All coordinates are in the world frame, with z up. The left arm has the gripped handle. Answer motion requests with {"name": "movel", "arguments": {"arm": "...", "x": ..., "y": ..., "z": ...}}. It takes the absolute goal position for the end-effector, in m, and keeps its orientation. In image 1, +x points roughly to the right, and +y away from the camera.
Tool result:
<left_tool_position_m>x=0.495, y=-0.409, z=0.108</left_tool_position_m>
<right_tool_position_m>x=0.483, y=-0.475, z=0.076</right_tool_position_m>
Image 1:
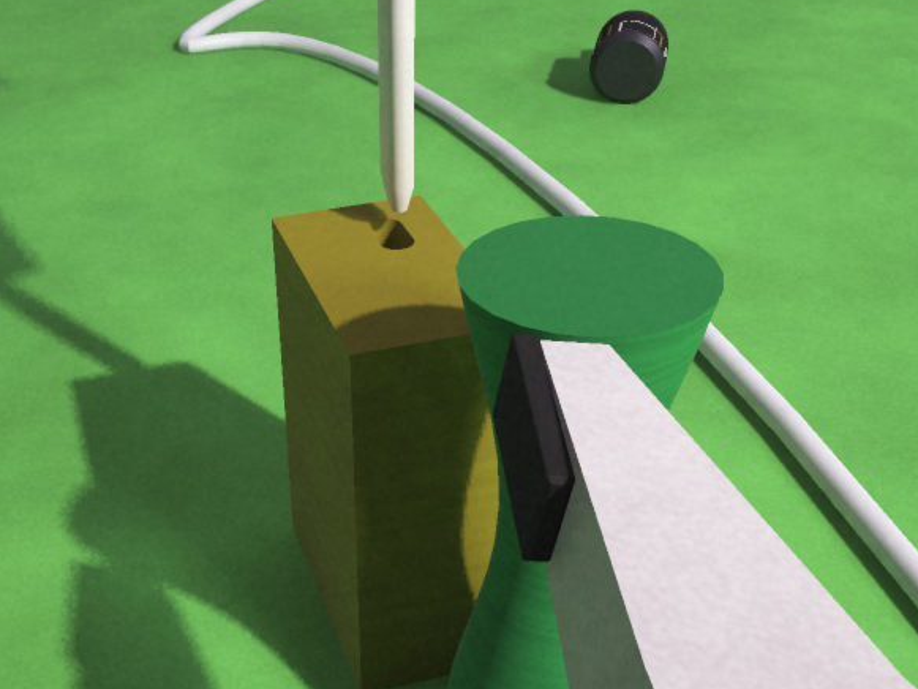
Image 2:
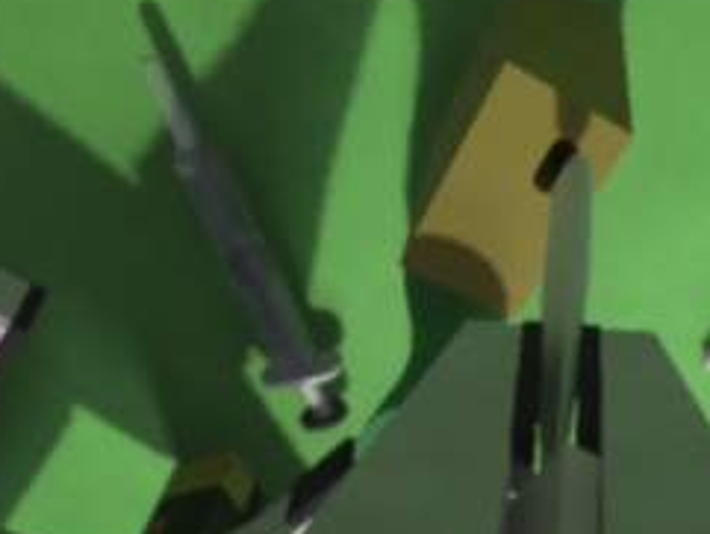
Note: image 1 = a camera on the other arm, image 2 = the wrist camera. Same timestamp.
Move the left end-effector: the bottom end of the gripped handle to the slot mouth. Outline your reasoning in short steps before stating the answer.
Now at x=0.495, y=-0.409, z=0.108
Move by x=-0.001, y=-0.003, z=-0.003
x: 0.495 - 0.001 = 0.494
y: -0.409 - 0.003 = -0.412
z: 0.108 - 0.003 = 0.105
Answer: {"name": "movel", "arguments": {"arm": "left", "x": 0.494, "y": -0.412, "z": 0.105}}
